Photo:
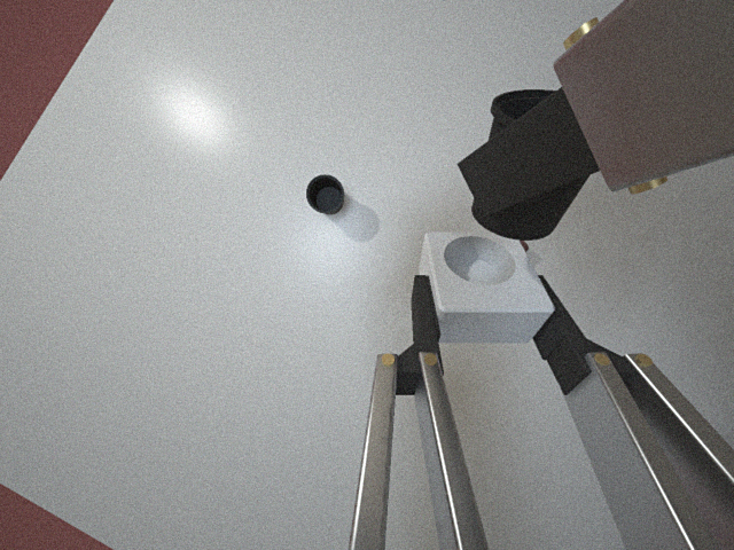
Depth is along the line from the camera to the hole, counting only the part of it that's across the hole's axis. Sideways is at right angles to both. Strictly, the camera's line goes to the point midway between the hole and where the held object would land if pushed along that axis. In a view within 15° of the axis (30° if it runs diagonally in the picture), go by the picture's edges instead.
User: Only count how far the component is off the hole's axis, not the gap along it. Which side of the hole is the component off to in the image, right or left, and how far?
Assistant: Right, 5.6 mm

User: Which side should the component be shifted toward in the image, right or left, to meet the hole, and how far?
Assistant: Left, 5.6 mm

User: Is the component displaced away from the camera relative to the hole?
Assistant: No

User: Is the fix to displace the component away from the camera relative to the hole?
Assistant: Yes
